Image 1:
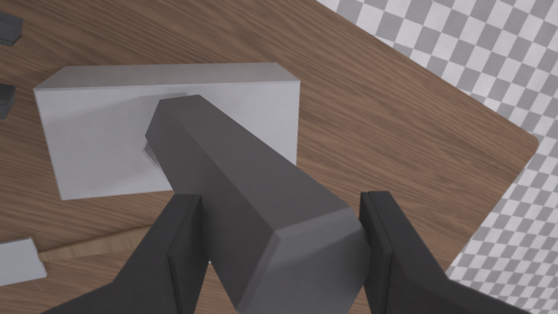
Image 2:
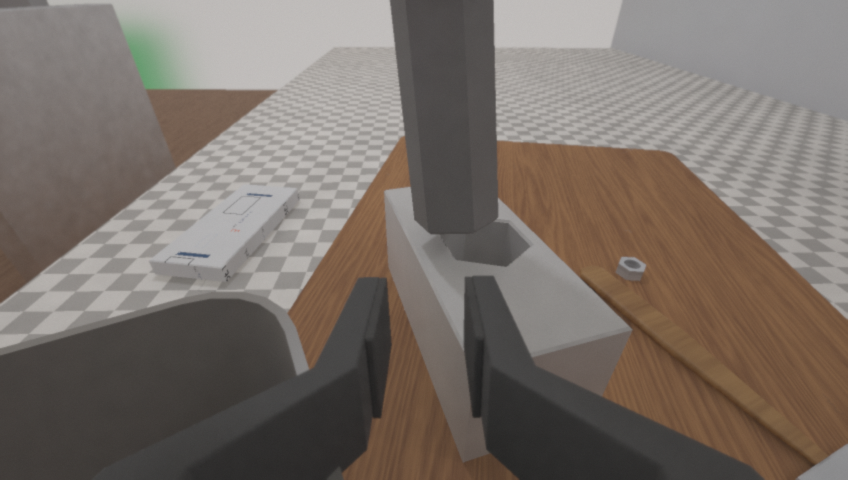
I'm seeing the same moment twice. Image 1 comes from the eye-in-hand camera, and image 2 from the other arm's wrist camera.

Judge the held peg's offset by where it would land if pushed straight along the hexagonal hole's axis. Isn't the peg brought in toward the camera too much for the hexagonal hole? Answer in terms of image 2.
Yes
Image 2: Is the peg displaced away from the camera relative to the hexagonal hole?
No
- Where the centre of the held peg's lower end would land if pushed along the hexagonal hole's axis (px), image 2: [454, 243]
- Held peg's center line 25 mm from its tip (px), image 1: [199, 146]
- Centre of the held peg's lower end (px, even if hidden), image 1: [183, 128]
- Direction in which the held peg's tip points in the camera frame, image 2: [0.10, 0.92, 0.38]
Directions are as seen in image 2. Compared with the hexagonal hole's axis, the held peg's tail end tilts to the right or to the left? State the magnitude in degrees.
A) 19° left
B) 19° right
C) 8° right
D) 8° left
D
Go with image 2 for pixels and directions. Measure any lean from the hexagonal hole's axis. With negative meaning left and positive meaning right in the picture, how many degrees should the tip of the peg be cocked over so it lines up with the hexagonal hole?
-8°
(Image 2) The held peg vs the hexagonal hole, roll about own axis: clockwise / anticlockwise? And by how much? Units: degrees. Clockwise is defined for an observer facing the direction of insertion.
2° anticlockwise
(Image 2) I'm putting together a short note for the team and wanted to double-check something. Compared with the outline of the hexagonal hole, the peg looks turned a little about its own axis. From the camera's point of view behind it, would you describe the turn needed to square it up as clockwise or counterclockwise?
Clockwise
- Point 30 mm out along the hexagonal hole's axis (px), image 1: [186, 176]
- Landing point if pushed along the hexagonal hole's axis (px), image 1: [183, 120]
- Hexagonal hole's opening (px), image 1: [185, 147]
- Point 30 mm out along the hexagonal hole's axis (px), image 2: [492, 170]
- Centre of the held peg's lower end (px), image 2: [455, 221]
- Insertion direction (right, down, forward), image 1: [-0.24, -0.41, 0.88]
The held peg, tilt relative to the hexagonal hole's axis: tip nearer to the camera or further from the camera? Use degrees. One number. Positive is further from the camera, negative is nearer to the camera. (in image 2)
-11
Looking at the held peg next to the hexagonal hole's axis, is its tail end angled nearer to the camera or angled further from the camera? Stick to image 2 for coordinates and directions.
Further
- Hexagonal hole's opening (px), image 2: [484, 238]
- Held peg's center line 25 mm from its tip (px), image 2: [451, 156]
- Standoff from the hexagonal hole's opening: 10.4 mm
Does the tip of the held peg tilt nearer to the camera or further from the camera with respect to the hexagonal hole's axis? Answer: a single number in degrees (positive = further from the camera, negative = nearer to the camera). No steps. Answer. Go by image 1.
3
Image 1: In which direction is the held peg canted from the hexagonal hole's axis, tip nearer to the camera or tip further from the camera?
Further
